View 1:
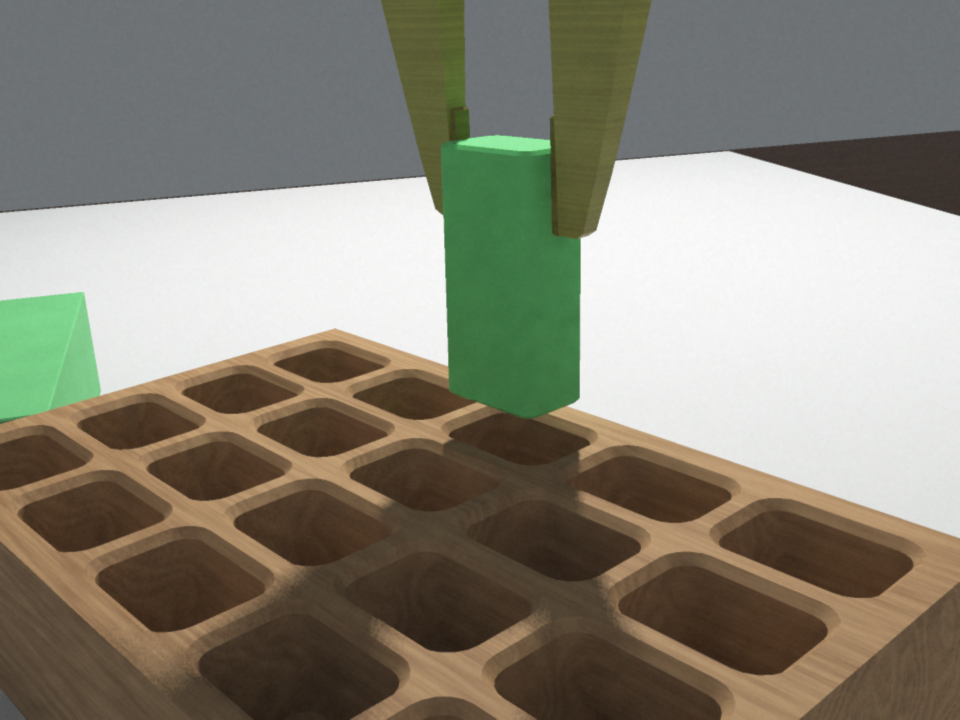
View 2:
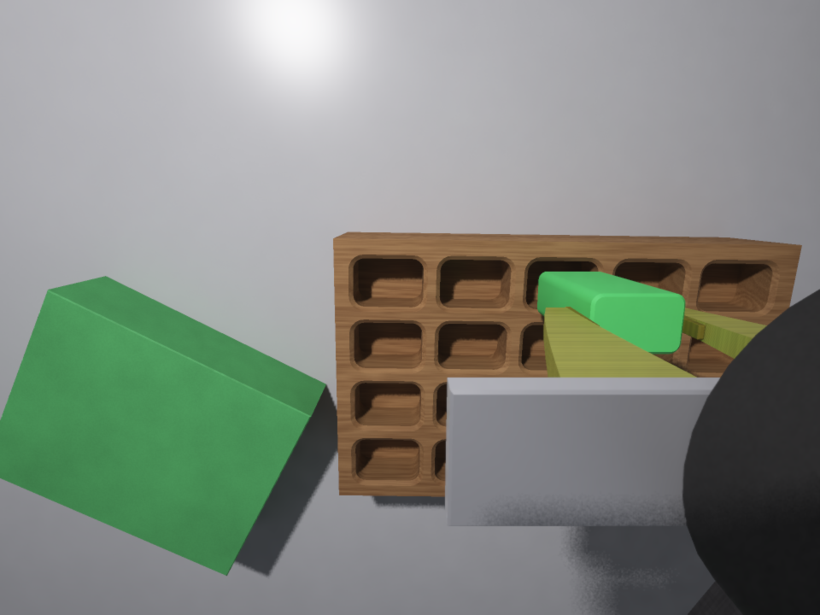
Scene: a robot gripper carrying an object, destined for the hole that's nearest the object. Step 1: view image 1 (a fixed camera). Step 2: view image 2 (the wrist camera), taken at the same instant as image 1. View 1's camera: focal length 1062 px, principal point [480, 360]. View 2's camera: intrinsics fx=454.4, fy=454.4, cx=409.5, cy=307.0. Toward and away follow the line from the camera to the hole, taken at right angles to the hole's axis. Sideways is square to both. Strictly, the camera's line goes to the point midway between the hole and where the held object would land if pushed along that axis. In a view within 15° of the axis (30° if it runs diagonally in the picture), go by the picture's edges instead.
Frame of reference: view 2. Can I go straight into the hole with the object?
Yes. It's lined up and straight, so slide it straight in.
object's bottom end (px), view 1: [513, 396]
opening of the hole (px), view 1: [518, 432]
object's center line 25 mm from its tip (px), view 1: [512, 299]
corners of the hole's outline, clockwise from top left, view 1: [439, 428], [505, 402], [599, 435], [533, 465]
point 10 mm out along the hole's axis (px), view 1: [516, 395]
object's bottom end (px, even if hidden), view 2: [570, 293]
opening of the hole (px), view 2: [563, 286]
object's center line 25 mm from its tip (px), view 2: [592, 303]
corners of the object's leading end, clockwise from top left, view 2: [540, 273], [603, 273], [600, 312], [538, 312]
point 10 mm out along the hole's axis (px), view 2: [570, 290]
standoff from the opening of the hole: 10 mm
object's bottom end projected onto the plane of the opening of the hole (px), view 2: [563, 289]
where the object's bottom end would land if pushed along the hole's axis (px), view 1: [514, 433]

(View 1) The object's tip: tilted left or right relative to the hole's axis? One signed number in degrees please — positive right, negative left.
-1.1

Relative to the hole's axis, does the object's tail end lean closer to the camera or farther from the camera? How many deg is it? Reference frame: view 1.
1.1° farther

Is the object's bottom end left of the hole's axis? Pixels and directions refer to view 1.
yes

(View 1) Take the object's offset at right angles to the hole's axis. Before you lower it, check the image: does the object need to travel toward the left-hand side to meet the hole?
No
